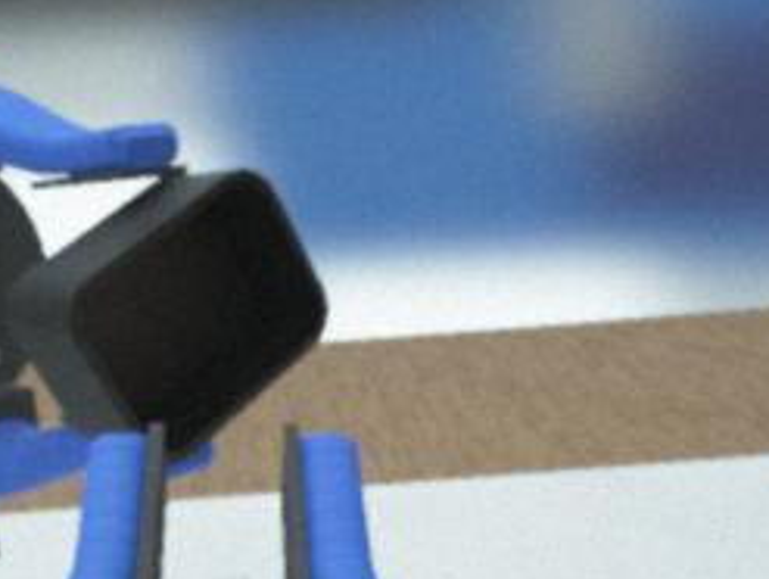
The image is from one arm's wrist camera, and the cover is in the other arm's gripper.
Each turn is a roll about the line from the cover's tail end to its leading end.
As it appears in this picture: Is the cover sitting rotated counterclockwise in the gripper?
Yes
